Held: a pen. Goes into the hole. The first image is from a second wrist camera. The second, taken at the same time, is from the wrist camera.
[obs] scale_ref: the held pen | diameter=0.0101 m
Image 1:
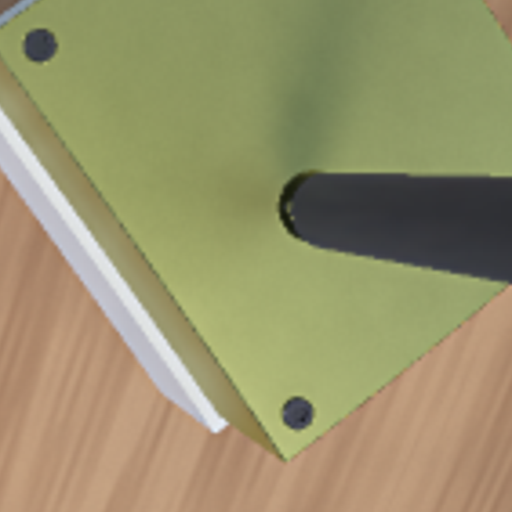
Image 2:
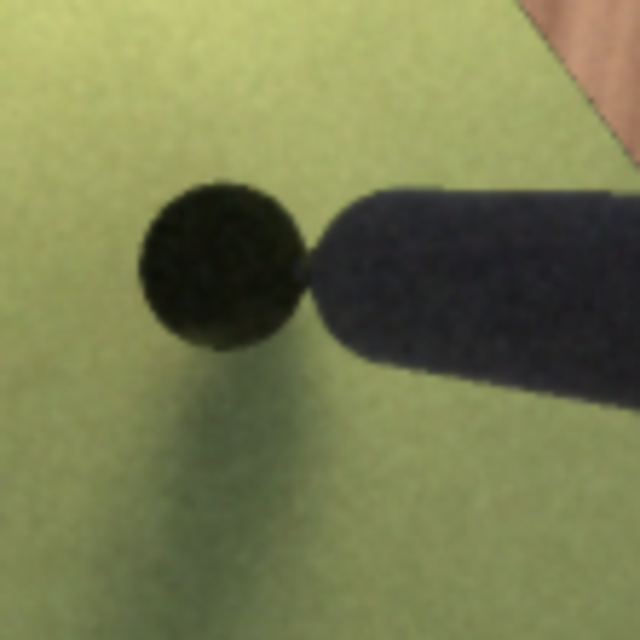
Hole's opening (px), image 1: [312, 206]
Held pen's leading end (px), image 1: [287, 206]
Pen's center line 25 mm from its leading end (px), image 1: [346, 212]
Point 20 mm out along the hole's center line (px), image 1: [360, 211]
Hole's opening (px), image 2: [223, 266]
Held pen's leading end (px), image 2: [299, 267]
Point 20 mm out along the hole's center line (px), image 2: [329, 277]
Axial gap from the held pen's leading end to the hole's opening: 1 mm
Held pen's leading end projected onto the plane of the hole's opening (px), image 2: [292, 267]
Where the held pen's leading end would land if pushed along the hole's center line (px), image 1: [284, 206]
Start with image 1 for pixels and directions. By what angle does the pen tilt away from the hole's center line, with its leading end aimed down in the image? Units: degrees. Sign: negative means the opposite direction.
0
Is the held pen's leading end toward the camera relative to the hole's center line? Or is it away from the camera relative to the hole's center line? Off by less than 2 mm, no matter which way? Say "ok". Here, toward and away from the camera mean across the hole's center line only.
Toward
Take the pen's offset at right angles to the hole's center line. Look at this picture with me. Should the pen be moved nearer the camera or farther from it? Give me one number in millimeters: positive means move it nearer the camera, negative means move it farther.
-4 mm
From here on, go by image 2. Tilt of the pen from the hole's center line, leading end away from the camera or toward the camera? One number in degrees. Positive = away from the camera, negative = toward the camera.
0
